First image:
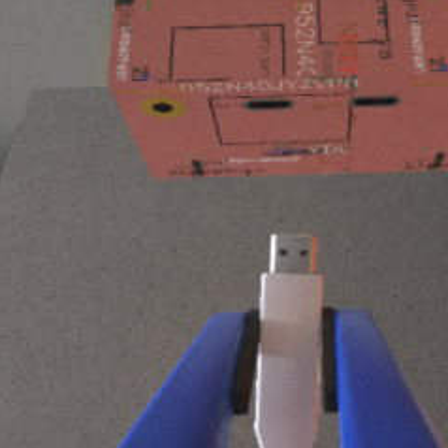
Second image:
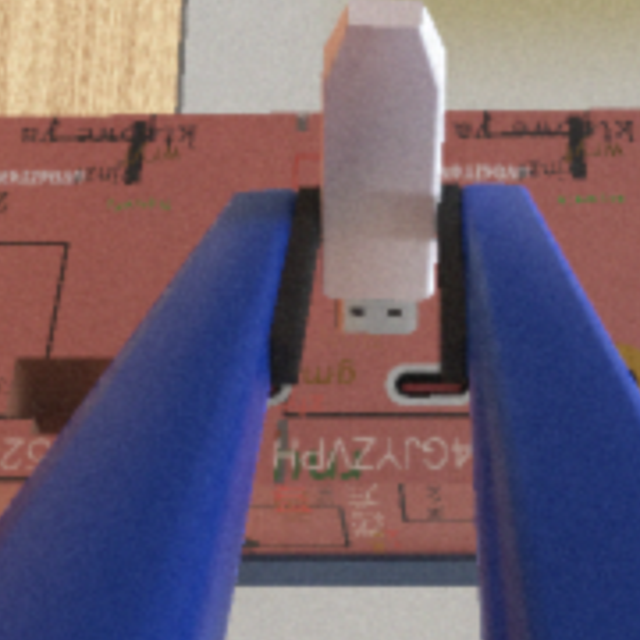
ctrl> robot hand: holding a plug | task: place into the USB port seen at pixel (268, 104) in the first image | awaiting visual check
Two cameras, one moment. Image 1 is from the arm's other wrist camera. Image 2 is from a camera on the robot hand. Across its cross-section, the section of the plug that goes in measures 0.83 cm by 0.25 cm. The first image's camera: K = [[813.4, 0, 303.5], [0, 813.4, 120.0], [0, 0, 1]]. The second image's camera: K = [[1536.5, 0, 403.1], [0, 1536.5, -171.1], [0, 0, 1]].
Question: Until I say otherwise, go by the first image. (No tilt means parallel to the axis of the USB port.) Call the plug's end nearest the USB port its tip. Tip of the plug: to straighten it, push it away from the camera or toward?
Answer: Away

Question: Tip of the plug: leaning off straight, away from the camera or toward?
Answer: Toward

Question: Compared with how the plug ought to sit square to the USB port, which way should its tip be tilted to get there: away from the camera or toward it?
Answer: Away from the camera

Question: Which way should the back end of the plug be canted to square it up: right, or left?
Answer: It should be canted right.

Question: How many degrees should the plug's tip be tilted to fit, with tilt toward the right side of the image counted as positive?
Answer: -3°

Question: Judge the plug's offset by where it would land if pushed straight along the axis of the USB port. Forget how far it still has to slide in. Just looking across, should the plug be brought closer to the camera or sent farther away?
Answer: farther away

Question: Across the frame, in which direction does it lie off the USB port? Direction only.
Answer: right

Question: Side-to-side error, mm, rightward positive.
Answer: 4.7 mm

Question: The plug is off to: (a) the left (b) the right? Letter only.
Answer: b
